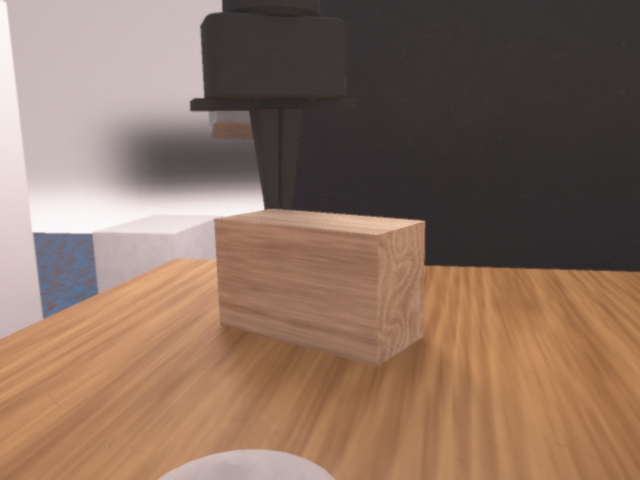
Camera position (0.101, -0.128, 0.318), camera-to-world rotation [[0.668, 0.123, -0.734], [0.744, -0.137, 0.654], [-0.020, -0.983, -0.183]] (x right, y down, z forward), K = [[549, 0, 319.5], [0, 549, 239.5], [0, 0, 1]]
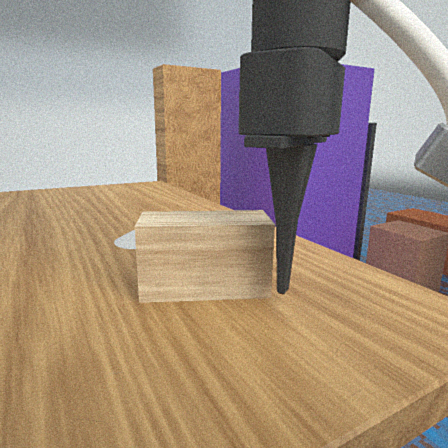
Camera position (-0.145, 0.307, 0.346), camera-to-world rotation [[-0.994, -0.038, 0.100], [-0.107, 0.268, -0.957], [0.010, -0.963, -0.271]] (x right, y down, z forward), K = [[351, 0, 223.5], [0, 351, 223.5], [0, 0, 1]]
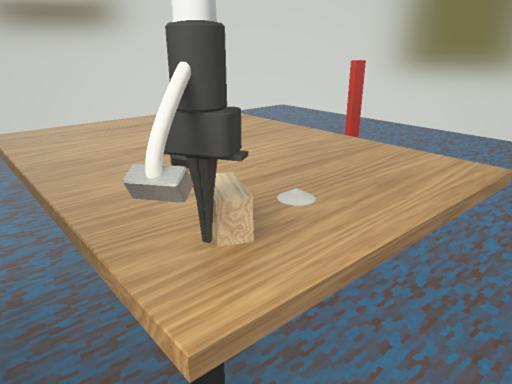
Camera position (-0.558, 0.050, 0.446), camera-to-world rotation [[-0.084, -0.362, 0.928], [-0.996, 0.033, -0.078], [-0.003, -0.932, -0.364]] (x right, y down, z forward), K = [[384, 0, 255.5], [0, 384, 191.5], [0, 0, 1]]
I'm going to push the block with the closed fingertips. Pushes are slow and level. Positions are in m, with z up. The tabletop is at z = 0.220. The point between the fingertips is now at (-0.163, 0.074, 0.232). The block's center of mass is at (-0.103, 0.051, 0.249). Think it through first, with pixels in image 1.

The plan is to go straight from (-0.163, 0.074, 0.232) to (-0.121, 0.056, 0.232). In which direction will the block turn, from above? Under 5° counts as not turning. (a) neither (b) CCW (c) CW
Center of mass: (316, 276)
Path: (280, 280) to (302, 300)
Looking along the push, its line passes 0.002 m right of the center of mass.
The fingertip meets that side 55° from head-on, so it slides along it, and the force ends up right of the center of mass.
That turns it counterclockwise.
Answer: b
